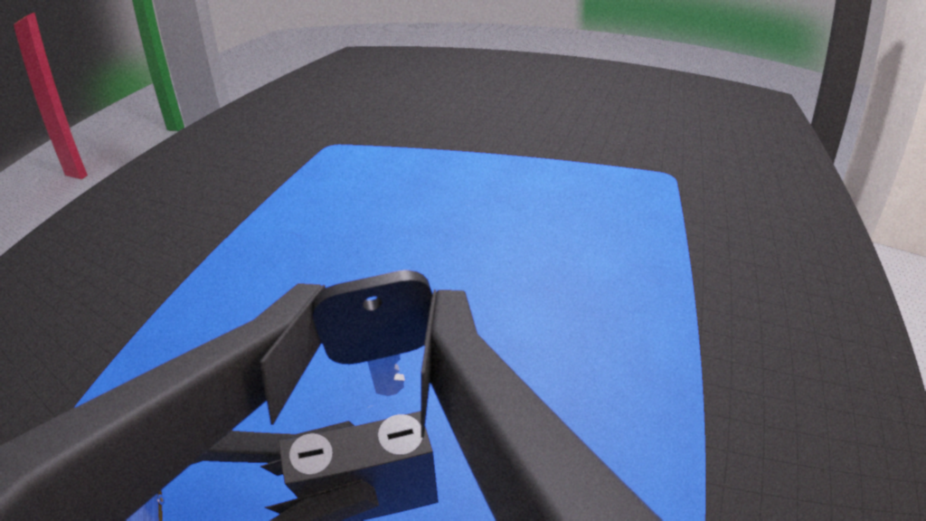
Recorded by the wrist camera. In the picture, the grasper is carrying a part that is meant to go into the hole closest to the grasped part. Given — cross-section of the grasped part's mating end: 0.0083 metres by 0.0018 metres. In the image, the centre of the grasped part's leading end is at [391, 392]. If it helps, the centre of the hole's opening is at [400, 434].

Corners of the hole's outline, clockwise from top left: [386, 434], [412, 428], [414, 434], [388, 440]
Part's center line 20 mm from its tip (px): [382, 352]
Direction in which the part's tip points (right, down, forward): [-0.01, 0.70, 0.72]
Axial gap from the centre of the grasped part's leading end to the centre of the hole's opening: 28.5 mm
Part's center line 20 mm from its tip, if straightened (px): [382, 352]
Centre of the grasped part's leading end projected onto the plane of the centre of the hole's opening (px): [400, 434]
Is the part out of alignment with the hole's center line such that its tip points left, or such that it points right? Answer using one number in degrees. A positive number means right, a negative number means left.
0.2
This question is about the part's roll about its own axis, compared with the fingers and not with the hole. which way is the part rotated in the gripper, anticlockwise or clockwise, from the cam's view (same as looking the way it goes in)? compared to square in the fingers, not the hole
anticlockwise
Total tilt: 0.2 deg
